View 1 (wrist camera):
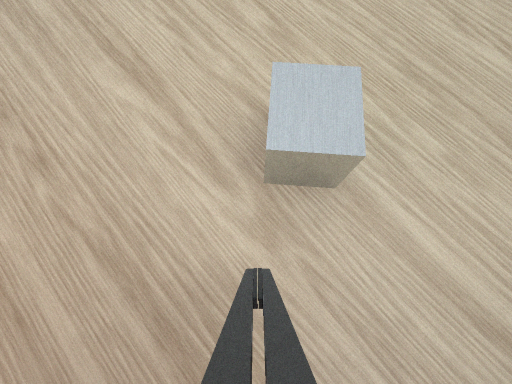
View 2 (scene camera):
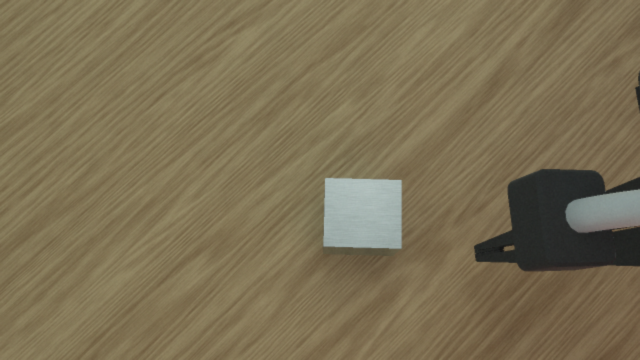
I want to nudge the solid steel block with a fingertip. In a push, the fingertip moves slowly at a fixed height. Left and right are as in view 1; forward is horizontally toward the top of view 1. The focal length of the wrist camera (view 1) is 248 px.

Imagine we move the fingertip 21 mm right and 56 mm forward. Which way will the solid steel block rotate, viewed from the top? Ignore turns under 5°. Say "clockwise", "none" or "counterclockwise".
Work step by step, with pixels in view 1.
The push goes from [257, 272] to [298, 158].
In view 1, it goes mostly up.
The center of mass is at [306, 131].
The push's line passes through the center of mass.
Pushing up, through the center of mass, slides it with almost no turn.
Answer: none
